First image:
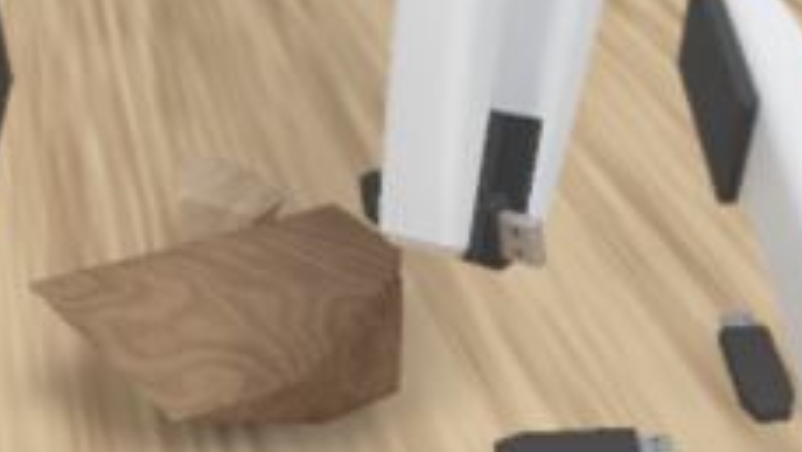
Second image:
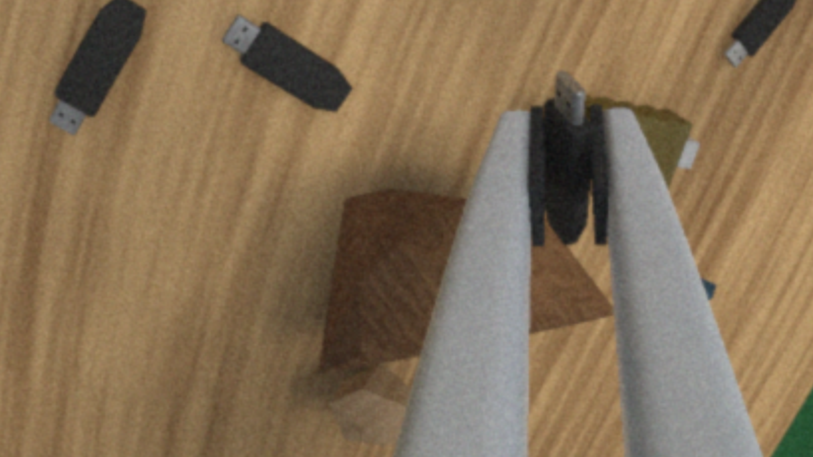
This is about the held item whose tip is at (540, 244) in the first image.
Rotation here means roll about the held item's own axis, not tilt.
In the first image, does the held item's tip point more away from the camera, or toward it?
toward

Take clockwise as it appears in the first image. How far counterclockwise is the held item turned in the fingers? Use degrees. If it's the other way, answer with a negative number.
28

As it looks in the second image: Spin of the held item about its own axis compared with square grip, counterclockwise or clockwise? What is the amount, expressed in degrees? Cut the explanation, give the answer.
28° counterclockwise
